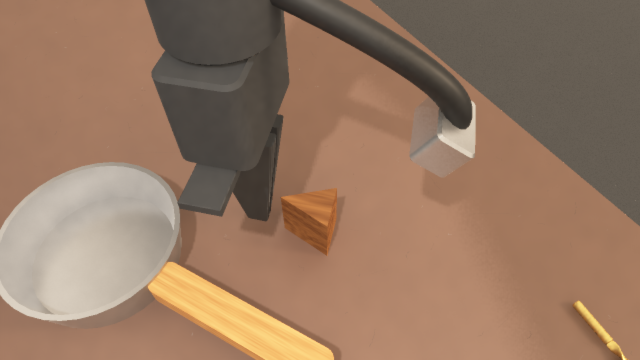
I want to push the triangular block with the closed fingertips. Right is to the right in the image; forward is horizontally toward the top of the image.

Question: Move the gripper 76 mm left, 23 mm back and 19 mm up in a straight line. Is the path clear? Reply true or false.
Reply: false
